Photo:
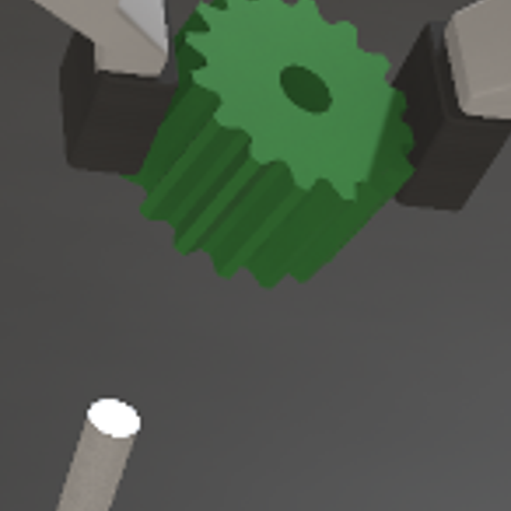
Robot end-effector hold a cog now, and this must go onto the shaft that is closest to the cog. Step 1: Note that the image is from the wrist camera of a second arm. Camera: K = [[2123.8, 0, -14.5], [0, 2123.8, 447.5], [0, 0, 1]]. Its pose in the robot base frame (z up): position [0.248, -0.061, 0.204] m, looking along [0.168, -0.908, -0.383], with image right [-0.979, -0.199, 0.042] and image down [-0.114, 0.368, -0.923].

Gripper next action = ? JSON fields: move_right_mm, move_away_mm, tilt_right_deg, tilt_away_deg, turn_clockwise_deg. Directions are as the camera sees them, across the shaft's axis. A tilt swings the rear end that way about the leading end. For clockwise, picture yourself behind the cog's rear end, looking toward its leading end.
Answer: {"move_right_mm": -4.4, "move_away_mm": -2.6, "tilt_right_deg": -16, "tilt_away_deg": 7, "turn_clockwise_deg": 0}
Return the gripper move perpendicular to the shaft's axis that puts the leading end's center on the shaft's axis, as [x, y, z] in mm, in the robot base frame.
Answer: [4.4, 2.5, 0.3]
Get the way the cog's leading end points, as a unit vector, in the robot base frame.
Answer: [0.48, -0.42, -0.77]
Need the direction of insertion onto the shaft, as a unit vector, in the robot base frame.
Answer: [0.23, -0.32, -0.92]
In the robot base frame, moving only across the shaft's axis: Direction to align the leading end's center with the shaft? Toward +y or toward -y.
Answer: +y
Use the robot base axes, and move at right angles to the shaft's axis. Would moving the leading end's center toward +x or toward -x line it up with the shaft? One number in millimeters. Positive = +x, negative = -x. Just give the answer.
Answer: 4.4
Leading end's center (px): (228, 180)
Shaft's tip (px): (114, 418)
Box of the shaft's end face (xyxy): [89, 400, 138, 435]
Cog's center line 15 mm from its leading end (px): (284, 114)
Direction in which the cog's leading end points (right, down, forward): [-0.42, 0.50, 0.75]
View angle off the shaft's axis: 49 degrees
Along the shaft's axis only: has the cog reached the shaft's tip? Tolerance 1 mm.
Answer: No
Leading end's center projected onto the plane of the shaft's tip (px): (144, 417)
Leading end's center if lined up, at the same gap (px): (195, 180)
